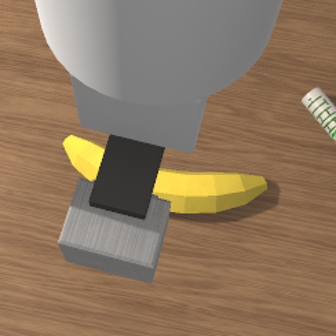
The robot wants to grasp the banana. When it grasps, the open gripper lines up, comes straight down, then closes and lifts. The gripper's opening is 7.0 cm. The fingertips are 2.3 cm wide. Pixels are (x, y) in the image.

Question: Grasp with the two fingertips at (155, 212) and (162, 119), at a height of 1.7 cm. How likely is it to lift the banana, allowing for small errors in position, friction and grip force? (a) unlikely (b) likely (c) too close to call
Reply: c
